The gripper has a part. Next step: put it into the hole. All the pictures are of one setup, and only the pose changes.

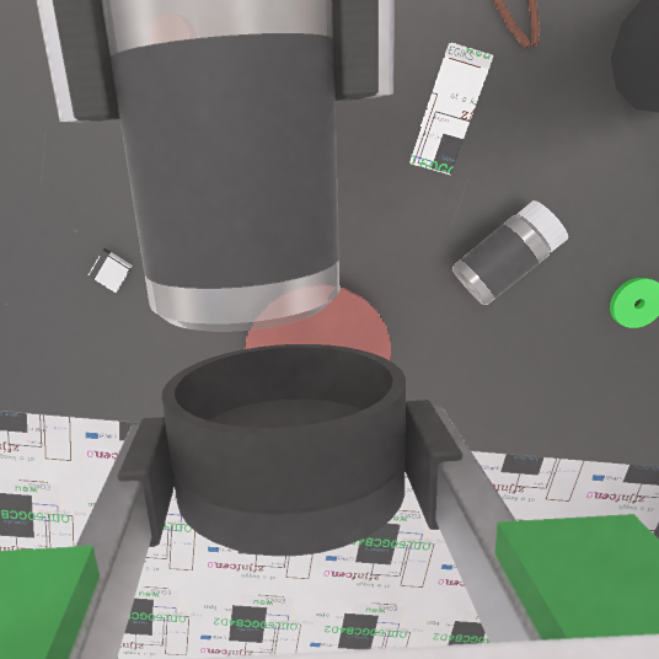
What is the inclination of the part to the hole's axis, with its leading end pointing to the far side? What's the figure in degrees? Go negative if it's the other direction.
+3

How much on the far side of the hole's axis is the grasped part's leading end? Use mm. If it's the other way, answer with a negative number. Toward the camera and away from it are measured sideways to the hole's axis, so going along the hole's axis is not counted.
-4

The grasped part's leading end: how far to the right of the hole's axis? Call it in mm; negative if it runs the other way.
-6

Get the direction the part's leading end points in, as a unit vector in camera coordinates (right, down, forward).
[0.08, 0.92, 0.39]

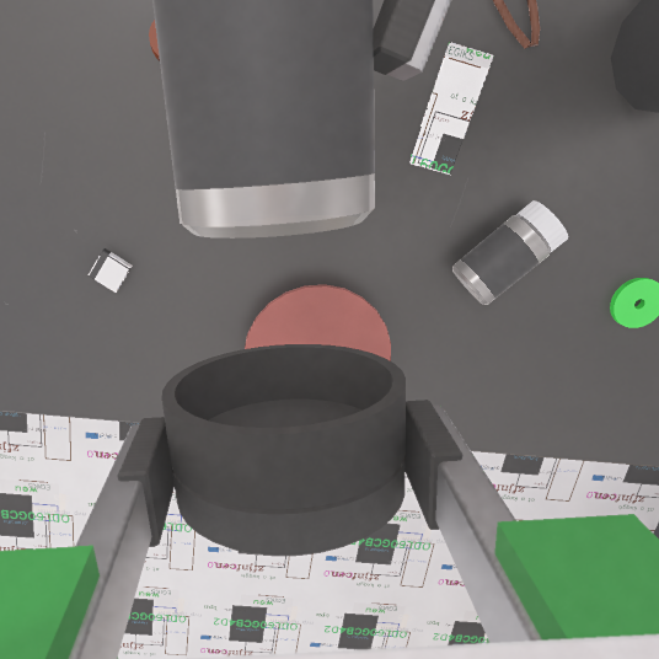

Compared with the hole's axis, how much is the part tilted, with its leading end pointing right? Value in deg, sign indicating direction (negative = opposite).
0

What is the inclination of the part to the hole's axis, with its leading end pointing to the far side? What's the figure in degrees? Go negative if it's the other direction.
0

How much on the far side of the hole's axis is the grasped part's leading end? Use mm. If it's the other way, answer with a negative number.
-3

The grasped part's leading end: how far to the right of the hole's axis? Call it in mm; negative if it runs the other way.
+1

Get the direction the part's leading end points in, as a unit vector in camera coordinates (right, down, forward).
[0.08, 0.94, 0.34]

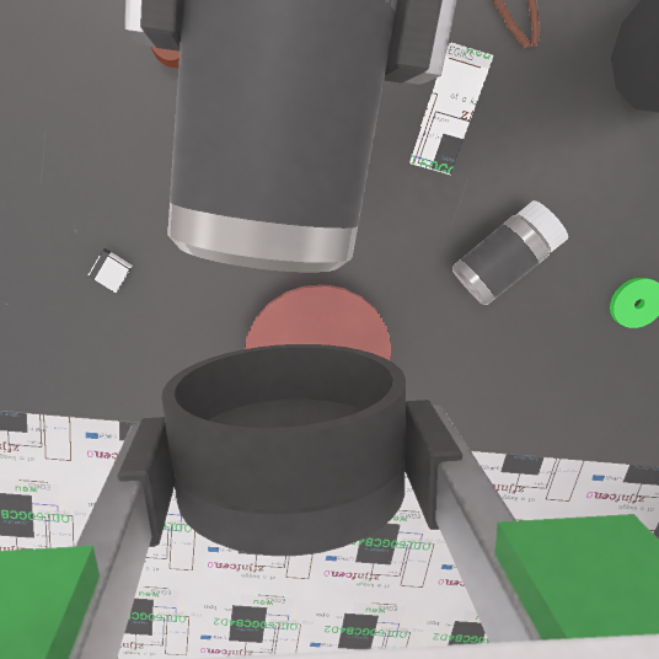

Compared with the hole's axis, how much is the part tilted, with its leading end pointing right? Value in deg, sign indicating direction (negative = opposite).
-11

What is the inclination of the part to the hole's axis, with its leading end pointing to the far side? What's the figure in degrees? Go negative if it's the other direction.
0

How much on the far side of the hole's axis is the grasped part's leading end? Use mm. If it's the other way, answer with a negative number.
+1

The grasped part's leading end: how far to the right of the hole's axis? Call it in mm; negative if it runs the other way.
-3

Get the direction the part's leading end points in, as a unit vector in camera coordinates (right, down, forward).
[-0.12, 0.93, 0.33]
